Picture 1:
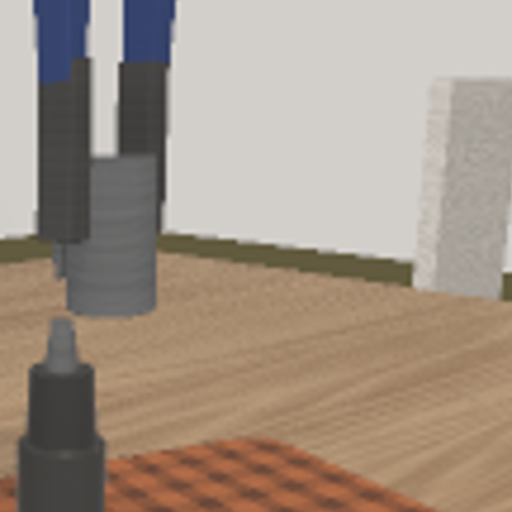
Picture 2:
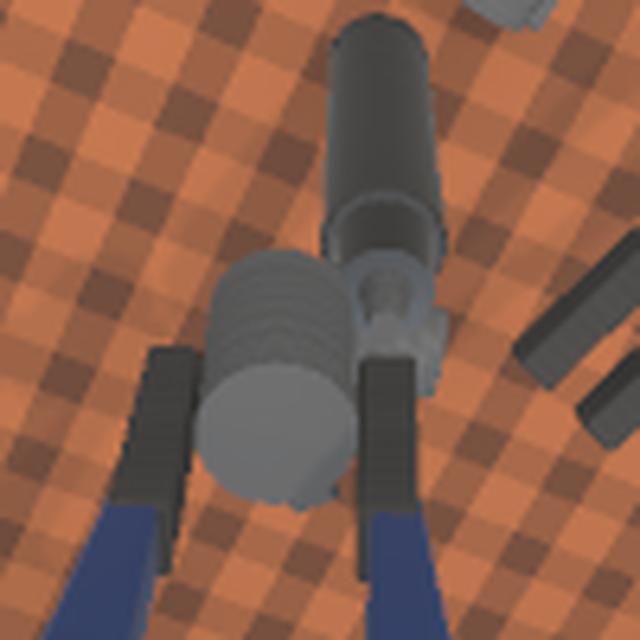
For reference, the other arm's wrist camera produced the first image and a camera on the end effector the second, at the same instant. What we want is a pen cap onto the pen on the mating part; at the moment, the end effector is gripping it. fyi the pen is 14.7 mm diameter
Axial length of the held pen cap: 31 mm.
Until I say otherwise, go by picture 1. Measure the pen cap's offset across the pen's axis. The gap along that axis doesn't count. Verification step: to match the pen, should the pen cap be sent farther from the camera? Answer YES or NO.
NO
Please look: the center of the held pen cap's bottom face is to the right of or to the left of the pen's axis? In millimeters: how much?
9.8 mm right
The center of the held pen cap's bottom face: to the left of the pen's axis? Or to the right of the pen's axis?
Right
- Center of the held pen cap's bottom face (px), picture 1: (110, 308)
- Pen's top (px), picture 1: (62, 319)
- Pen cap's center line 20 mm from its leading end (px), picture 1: (110, 211)
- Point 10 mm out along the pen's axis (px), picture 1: (62, 269)
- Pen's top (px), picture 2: (386, 326)
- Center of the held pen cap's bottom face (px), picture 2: (281, 312)
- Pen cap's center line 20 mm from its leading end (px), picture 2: (278, 388)
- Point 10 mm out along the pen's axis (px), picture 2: (388, 363)
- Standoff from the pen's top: 0.4 mm
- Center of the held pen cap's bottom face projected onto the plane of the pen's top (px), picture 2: (281, 311)
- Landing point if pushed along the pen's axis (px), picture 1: (110, 310)
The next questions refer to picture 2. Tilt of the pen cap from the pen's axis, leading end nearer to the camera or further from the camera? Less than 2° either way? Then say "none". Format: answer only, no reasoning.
none
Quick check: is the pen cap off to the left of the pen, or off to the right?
It's off to the left.
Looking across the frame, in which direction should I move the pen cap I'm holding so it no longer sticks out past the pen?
To the right.
